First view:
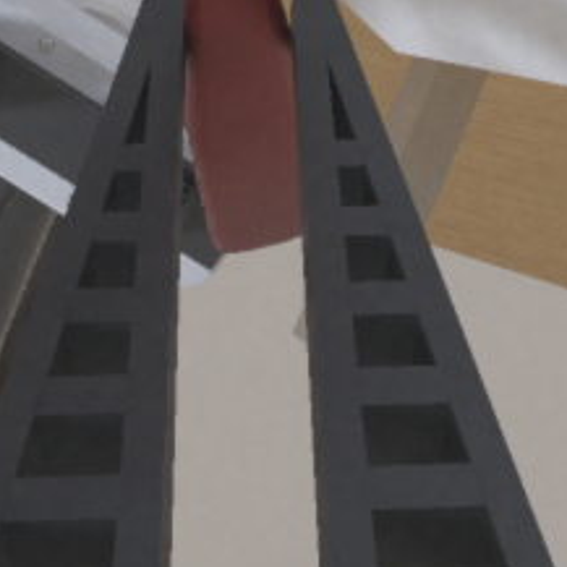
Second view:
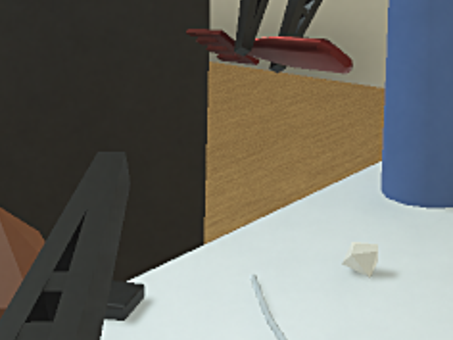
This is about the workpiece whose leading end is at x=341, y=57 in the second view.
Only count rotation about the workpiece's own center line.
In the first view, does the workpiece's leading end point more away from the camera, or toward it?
Away
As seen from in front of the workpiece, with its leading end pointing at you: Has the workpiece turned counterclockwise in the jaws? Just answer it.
No
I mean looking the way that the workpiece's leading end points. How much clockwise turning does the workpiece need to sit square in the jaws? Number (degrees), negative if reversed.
12
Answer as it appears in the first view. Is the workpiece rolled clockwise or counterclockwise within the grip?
Counterclockwise
